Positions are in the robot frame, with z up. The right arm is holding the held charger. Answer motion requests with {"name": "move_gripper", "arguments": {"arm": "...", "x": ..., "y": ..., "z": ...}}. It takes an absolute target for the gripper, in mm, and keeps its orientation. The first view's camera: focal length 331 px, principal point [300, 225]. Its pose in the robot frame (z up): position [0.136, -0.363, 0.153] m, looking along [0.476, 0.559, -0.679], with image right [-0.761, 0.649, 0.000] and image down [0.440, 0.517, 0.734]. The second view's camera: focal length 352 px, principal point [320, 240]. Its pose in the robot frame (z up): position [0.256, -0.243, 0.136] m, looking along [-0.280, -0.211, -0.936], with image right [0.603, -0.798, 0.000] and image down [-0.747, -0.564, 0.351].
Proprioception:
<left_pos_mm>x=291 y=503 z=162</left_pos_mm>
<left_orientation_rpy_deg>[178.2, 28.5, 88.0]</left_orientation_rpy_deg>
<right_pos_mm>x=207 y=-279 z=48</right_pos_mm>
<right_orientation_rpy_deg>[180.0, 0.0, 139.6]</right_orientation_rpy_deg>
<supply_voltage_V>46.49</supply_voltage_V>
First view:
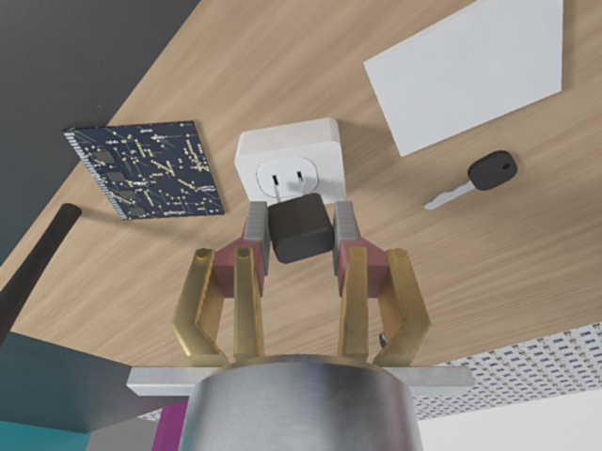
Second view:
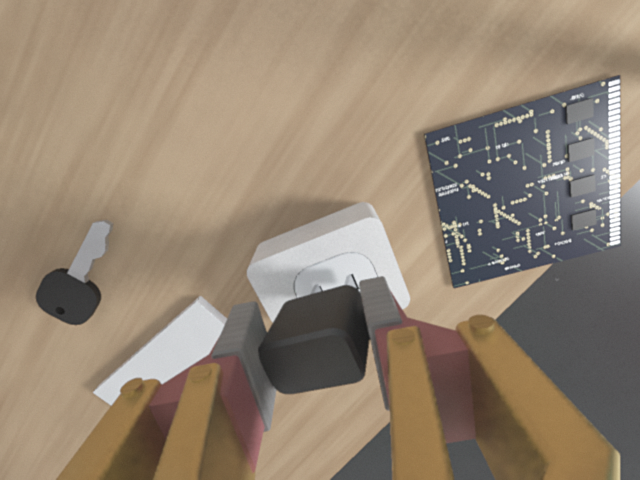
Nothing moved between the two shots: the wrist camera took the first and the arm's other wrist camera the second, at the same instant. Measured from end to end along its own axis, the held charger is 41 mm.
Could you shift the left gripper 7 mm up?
{"name": "move_gripper", "arguments": {"arm": "left", "x": 291, "y": 503, "z": 169}}
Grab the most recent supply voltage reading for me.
46.49 V
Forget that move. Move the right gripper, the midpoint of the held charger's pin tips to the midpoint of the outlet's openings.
{"name": "move_gripper", "arguments": {"arm": "right", "x": 206, "y": -281, "z": 45}}
